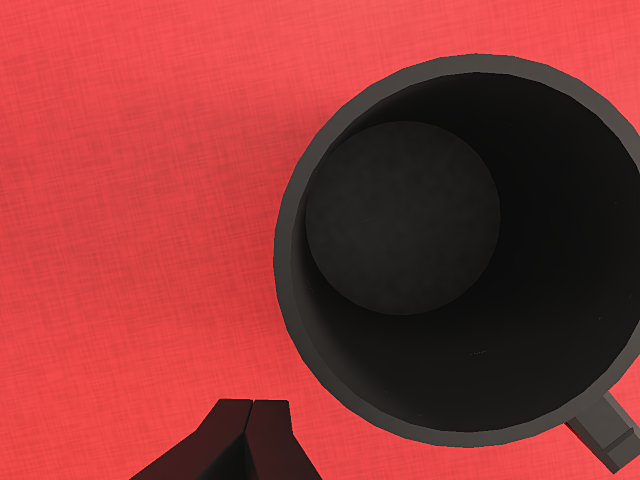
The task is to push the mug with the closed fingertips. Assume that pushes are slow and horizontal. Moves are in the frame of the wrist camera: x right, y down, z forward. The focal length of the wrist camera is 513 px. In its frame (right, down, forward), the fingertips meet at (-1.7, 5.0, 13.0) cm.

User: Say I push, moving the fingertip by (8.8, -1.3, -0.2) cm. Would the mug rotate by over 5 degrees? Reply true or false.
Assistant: true

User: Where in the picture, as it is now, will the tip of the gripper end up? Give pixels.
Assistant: (607, 389)

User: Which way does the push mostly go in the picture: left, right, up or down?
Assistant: right

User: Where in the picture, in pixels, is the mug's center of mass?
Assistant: (433, 245)

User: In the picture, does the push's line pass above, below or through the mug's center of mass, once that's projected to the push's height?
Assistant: Below it
